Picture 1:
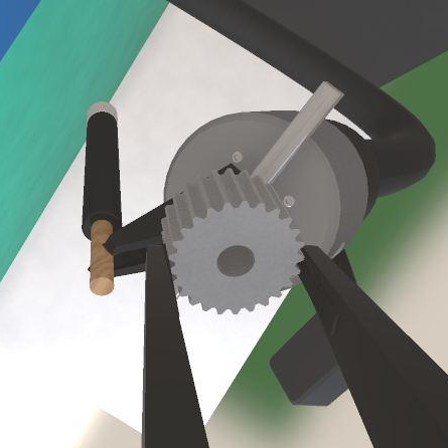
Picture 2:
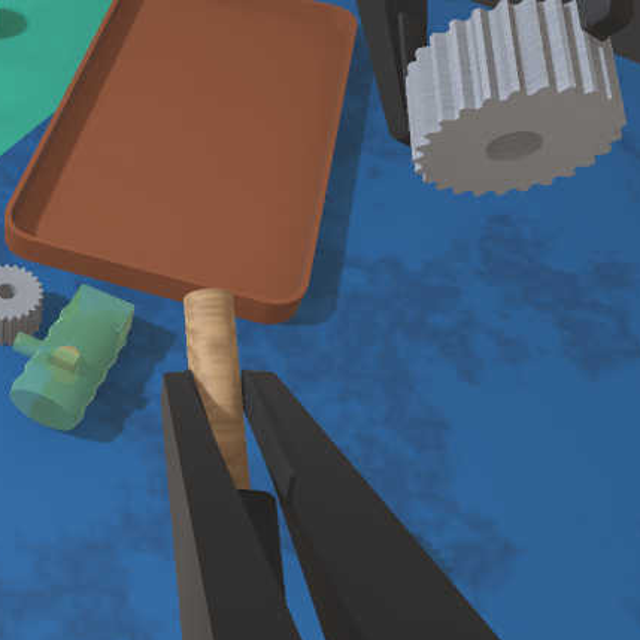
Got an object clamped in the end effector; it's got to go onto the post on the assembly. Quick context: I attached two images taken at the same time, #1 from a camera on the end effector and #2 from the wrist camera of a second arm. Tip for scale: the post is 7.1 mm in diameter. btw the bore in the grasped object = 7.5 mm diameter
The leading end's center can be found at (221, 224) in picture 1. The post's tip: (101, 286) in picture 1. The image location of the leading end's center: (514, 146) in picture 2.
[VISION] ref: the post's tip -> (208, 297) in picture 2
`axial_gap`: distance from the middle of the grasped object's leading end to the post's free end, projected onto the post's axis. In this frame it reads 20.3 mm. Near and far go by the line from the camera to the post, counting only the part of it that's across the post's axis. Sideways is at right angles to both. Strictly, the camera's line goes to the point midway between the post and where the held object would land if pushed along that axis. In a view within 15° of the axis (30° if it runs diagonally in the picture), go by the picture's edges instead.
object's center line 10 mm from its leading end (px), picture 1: (230, 247)
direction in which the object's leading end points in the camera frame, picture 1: [0.01, -0.51, 0.86]
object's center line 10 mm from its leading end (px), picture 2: (506, 90)
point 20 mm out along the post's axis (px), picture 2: (198, 175)
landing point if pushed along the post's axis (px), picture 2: (541, 275)
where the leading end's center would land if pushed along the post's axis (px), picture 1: (208, 177)
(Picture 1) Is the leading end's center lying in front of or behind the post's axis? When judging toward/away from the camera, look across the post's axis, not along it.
in front
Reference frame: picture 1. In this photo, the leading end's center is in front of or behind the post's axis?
in front
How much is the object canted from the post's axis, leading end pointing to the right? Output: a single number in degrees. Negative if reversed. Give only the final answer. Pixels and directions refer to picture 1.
-1
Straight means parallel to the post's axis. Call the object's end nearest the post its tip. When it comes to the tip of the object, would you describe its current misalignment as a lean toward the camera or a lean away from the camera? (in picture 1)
Away
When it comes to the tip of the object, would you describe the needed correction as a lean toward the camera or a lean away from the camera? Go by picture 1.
Toward
